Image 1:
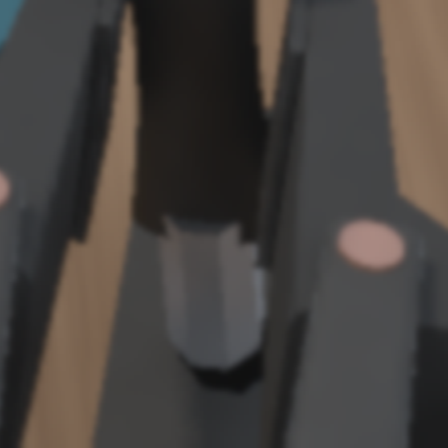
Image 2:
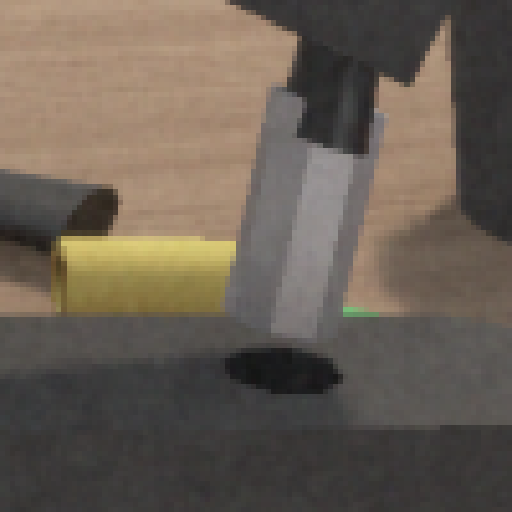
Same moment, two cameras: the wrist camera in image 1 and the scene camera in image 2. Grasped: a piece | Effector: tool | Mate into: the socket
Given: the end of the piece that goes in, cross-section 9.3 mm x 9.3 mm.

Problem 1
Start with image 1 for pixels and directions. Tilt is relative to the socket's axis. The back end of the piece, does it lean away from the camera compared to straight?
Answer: Yes
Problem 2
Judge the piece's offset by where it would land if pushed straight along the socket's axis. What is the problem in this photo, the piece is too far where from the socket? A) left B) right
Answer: A
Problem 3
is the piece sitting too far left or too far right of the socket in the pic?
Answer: too far left
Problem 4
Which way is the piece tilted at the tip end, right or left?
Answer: Right
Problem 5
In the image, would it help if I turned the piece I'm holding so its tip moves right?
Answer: No
